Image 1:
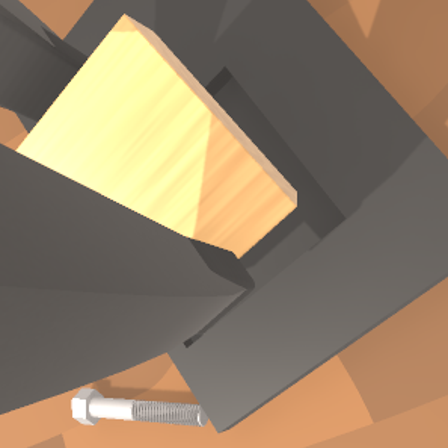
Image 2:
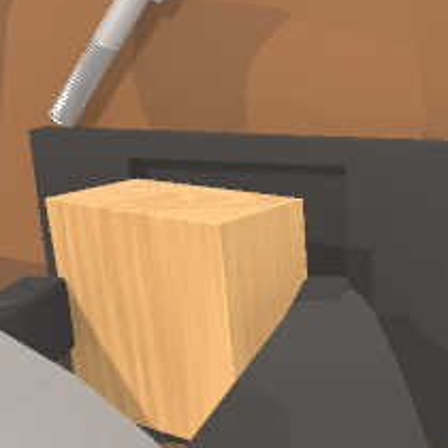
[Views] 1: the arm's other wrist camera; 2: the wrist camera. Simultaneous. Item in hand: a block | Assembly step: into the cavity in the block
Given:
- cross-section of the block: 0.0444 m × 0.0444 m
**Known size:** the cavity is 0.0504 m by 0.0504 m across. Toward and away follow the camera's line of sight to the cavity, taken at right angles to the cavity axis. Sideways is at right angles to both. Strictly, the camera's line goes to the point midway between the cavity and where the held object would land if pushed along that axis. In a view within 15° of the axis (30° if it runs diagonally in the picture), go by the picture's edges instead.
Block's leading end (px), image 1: (154, 189)
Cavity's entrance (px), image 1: (205, 211)
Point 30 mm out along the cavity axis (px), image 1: (144, 186)
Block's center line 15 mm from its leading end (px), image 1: (138, 197)
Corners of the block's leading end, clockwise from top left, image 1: (154, 31), (297, 191), (155, 321), (25, 186)
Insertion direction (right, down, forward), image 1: [0.50, -0.03, 0.86]
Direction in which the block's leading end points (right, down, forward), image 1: [0.22, -0.36, 0.91]
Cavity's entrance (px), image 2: (241, 268)
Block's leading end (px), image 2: (225, 291)
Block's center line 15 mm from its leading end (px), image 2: (173, 312)
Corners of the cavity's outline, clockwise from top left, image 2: (128, 157), (345, 166), (347, 371), (147, 361)
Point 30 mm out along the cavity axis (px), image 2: (200, 309)
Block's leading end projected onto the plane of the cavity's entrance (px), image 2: (252, 264)
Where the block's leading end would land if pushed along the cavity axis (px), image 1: (196, 206)

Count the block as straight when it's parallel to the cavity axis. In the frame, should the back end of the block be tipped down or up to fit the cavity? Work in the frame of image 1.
up

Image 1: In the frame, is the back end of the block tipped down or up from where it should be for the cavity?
down

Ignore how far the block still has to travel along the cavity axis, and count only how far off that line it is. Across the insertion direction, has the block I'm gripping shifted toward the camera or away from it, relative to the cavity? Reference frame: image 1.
It has shifted away from the camera.

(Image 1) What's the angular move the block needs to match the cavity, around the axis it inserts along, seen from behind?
1.5 degrees clockwise

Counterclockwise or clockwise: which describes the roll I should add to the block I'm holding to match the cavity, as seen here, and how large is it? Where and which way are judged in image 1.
Clockwise, 1.5°.

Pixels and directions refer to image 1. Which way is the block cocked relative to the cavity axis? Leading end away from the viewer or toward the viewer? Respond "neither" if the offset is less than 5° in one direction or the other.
Away

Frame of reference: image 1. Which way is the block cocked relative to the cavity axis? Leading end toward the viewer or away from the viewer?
Away
